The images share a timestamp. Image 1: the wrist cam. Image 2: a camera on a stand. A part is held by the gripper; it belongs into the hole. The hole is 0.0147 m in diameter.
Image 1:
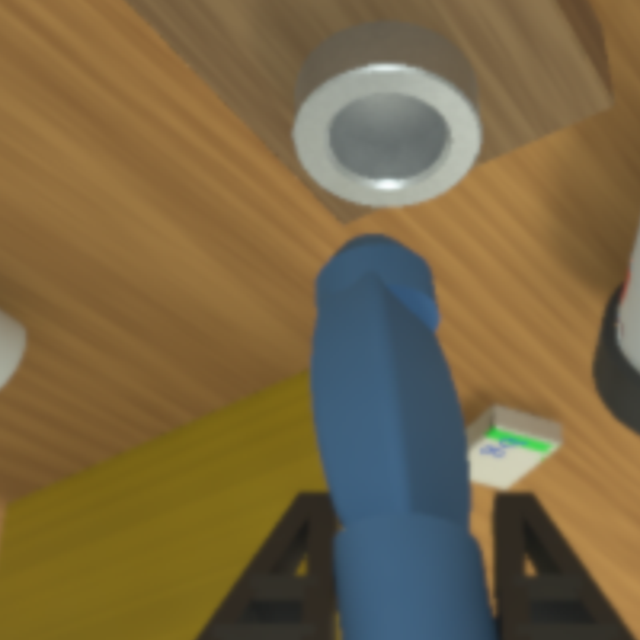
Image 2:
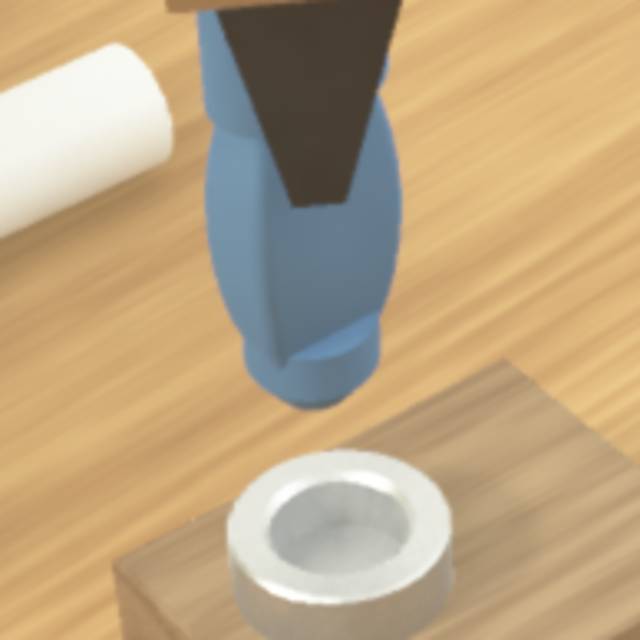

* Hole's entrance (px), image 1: (387,143)
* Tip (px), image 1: (370,257)
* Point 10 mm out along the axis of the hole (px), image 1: (389,203)
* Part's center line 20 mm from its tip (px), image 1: (388,396)
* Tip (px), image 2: (313,382)
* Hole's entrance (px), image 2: (338,522)
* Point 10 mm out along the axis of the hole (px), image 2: (333,450)
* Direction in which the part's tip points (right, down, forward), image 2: [0.03, 0.64, 0.77]
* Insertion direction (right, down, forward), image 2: [0.05, 0.71, 0.71]
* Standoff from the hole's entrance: 0.0172 m
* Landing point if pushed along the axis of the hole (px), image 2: (323,508)
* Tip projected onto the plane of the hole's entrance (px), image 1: (369,151)

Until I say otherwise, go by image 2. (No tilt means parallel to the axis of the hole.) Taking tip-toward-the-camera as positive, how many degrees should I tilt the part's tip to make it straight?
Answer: 5 degrees

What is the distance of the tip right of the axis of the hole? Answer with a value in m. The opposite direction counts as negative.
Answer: -0.0014

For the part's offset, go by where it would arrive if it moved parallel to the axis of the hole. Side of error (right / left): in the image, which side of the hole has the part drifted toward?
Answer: Left

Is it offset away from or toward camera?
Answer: Away

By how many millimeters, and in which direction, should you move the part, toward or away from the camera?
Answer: 2.3 mm toward the camera
